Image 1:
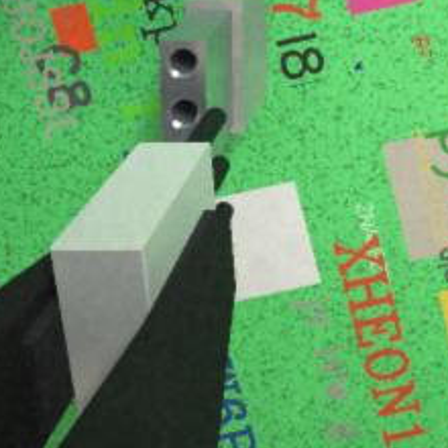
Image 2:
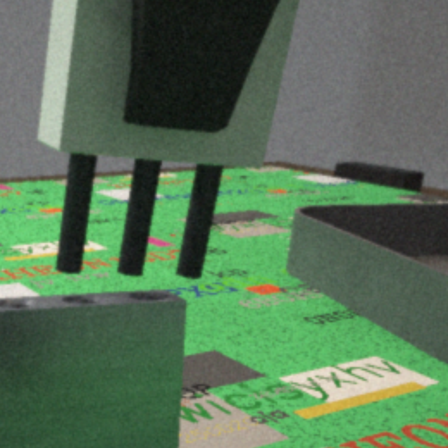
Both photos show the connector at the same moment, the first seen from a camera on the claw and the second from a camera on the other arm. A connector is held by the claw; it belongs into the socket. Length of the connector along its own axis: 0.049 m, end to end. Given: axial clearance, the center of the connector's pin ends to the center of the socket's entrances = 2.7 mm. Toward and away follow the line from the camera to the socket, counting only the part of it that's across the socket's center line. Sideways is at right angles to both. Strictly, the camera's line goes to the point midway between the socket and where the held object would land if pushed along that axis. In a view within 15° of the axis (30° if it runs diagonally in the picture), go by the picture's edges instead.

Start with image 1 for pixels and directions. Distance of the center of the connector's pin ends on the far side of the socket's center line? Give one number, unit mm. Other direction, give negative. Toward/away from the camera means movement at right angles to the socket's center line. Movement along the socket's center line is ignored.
6
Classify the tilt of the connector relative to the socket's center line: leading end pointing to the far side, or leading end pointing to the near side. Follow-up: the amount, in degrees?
near side, 8°
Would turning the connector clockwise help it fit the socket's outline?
Yes.
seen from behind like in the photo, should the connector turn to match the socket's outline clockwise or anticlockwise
clockwise
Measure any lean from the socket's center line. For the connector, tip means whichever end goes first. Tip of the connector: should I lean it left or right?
Left.
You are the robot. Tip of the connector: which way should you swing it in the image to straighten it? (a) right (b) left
b
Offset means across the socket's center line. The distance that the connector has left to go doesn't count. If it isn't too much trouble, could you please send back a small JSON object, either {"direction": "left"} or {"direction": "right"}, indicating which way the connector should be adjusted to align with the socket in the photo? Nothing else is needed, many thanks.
{"direction": "left"}
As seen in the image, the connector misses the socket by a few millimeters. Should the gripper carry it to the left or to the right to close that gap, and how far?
To the left, 13 mm
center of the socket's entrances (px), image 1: (183, 112)
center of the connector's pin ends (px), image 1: (220, 164)
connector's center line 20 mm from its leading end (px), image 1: (186, 223)
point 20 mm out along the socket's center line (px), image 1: (155, 154)
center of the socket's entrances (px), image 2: (83, 299)
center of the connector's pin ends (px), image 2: (129, 272)
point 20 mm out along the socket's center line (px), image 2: (84, 179)
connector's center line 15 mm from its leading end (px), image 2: (143, 190)
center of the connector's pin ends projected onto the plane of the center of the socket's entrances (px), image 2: (129, 287)
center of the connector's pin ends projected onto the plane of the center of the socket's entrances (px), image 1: (222, 159)
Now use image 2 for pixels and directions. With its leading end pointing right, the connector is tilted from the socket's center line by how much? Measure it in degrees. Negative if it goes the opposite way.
-7
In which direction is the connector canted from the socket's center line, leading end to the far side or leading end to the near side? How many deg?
far side, 4°
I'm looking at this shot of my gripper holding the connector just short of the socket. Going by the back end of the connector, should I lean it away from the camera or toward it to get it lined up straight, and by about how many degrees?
Away from the camera, 4°
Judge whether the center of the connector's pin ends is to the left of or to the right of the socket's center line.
right
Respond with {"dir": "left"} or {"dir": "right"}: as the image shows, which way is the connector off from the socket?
{"dir": "right"}
